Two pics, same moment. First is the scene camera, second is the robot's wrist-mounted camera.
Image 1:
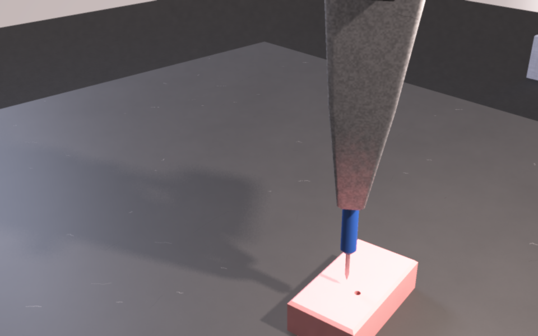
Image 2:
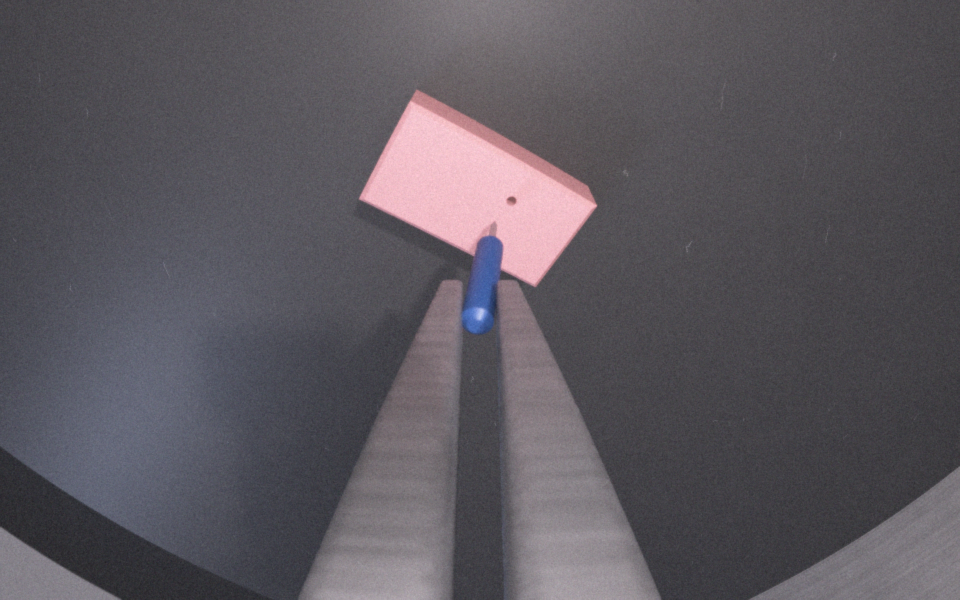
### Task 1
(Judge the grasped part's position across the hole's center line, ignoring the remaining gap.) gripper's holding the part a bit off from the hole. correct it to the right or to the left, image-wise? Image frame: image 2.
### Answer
to the right

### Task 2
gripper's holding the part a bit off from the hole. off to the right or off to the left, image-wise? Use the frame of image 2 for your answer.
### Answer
to the left

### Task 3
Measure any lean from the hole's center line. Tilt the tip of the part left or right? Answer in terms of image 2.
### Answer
Left

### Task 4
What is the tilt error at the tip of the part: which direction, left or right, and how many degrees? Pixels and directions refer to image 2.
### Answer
Right, 6°

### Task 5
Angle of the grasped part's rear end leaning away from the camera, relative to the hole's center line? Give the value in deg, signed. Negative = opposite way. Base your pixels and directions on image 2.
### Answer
-1

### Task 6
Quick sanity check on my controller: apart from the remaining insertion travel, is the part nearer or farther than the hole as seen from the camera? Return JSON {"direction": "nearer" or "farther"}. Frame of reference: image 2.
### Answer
{"direction": "farther"}

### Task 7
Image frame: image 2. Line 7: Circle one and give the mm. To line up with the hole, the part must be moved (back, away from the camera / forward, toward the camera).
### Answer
Forward, toward the camera, 5.2 mm
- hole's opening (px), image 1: (357, 292)
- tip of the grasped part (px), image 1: (346, 279)
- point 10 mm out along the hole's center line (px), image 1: (358, 277)
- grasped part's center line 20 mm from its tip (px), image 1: (348, 246)
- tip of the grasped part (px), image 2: (494, 221)
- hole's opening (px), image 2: (511, 200)
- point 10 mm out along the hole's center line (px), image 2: (513, 213)
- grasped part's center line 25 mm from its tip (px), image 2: (488, 258)
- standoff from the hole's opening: 3.8 mm
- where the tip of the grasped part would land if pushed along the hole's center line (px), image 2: (494, 216)
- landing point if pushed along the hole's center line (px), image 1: (346, 285)
